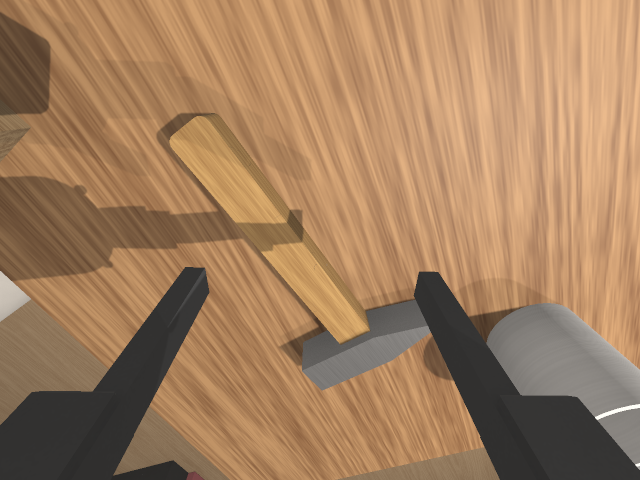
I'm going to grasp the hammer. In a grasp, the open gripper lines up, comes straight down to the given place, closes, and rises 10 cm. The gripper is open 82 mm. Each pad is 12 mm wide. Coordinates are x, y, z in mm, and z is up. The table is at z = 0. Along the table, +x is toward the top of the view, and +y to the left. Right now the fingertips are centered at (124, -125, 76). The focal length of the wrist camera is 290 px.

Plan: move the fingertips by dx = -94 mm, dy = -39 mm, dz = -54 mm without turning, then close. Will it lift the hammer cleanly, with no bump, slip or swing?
Yes

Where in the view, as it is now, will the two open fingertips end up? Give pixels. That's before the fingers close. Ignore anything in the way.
(311, 345) and (427, 346)

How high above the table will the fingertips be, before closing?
23 mm

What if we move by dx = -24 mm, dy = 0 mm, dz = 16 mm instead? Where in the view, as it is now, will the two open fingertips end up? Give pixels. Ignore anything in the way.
(204, 355) and (419, 357)

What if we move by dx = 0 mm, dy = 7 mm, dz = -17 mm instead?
(204, 257) and (388, 261)
